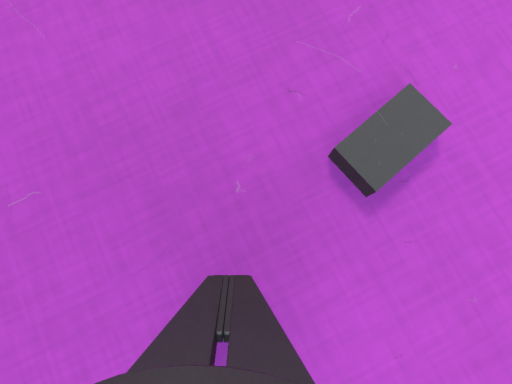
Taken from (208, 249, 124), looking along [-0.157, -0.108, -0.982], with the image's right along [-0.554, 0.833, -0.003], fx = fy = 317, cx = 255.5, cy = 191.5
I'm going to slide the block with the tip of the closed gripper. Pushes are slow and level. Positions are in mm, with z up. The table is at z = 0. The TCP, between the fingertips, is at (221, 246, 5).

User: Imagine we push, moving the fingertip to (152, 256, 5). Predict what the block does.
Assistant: It slides, and turns clockwise by about 10° (seen from above).

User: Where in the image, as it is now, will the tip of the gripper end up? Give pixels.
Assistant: (348, 143)
